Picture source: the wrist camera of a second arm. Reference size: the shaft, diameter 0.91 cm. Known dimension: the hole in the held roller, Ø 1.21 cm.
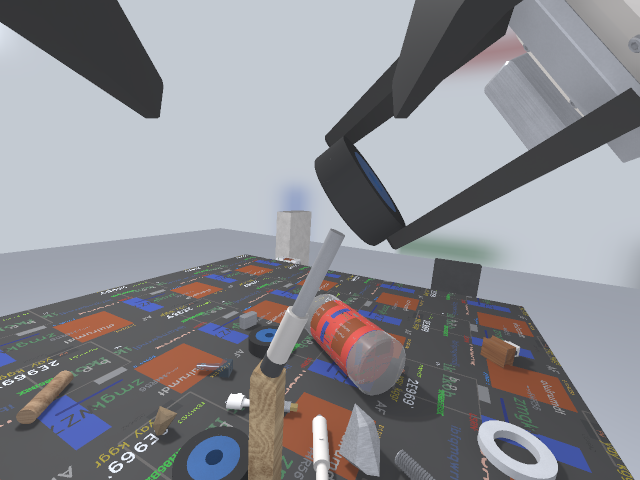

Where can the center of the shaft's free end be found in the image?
(337, 232)

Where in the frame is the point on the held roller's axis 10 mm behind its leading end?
(362, 191)

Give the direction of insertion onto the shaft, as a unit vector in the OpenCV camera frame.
[-0.41, 0.87, 0.26]

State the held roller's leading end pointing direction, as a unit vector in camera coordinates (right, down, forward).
[-0.77, 0.51, 0.38]

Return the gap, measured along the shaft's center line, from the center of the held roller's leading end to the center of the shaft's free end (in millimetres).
16.9 mm

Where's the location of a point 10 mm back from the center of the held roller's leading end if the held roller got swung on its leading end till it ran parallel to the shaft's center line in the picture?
(355, 184)

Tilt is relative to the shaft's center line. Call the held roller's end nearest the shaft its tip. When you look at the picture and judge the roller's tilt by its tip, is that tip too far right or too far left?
The tip is too far left.

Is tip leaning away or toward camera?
away

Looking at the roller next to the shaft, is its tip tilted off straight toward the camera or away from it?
Its tip is tilted off away from the camera.

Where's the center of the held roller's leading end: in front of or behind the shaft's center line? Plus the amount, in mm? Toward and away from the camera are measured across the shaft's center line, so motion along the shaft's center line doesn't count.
Unclear from this view: probably between 10.0 mm in front and 3.0 mm behind. I'd look again from closer, or from another side.
